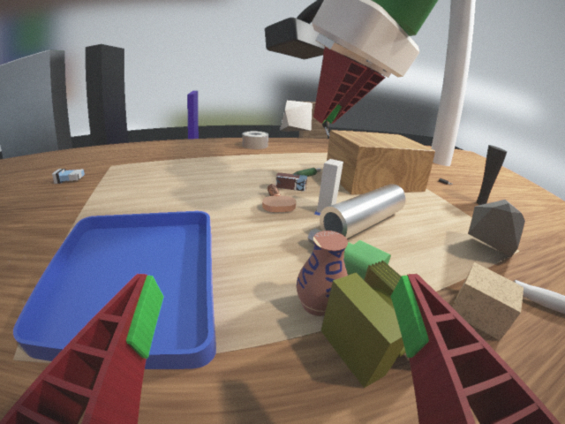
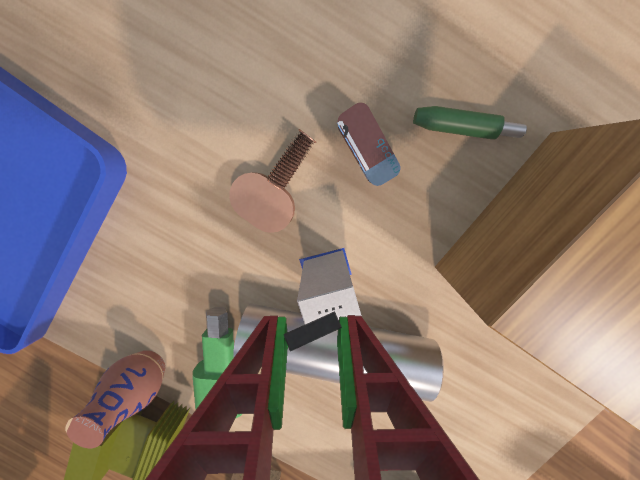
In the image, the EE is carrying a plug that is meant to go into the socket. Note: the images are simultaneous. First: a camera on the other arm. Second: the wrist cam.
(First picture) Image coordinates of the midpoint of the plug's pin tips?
(328, 135)

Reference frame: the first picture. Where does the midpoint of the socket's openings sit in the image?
(333, 162)

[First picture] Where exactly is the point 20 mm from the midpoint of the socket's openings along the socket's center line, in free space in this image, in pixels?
(337, 140)

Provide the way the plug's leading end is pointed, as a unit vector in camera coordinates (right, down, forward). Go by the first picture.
[0.27, 0.96, 0.05]

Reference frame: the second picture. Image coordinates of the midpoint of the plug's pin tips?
(312, 329)

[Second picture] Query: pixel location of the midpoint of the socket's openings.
(329, 309)

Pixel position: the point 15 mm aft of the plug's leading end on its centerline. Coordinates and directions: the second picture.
(312, 330)

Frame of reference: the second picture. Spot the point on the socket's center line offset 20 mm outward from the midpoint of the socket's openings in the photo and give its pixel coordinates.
(332, 342)

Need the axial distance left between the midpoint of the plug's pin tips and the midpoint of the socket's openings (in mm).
23

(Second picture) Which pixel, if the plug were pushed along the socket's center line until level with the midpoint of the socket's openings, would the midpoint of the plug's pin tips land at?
(314, 293)

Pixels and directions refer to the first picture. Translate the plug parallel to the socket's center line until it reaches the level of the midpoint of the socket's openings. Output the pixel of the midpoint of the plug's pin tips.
(324, 161)

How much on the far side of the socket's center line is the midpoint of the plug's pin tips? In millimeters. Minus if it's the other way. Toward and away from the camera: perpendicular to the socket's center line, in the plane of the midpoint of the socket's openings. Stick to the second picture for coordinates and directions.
-6

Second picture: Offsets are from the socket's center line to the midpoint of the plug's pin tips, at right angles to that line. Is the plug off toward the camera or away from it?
toward

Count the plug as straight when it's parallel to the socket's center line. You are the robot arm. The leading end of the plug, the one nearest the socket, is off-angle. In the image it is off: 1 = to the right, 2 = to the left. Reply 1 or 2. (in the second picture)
2

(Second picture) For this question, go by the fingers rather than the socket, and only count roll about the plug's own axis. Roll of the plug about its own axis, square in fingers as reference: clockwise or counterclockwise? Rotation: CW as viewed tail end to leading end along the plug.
Counterclockwise

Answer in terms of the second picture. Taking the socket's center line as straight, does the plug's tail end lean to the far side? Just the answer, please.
No

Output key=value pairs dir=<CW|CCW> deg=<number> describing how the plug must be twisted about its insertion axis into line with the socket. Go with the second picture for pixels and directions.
dir=CW deg=7.0

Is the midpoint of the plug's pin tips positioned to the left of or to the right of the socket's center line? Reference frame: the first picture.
Left
